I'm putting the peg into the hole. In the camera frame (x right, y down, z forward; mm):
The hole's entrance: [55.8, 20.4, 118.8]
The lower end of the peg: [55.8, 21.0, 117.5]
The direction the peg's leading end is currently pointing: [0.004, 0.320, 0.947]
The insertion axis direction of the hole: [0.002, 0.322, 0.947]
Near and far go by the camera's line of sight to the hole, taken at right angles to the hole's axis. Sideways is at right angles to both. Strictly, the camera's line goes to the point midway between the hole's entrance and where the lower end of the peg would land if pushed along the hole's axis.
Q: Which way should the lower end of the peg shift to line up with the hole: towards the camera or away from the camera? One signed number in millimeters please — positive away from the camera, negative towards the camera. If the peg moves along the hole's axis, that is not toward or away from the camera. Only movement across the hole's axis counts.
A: 0.3
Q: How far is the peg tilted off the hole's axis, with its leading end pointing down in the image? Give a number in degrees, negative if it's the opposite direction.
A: 0
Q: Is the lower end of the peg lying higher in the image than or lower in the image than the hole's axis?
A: Lower
